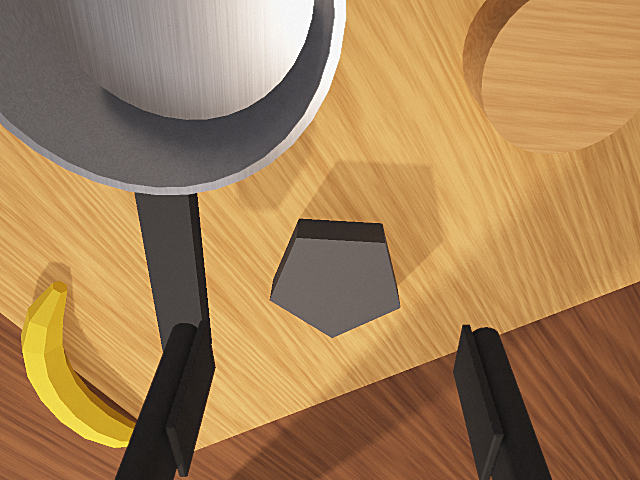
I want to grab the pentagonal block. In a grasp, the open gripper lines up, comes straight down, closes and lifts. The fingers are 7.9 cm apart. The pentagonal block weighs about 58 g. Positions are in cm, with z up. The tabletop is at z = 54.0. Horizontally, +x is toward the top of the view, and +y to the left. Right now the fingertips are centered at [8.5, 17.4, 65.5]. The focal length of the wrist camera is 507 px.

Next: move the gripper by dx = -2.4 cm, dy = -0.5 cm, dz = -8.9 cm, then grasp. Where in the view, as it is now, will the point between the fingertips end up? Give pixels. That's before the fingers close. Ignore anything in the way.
[344, 248]

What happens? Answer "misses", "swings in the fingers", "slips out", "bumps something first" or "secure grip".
misses
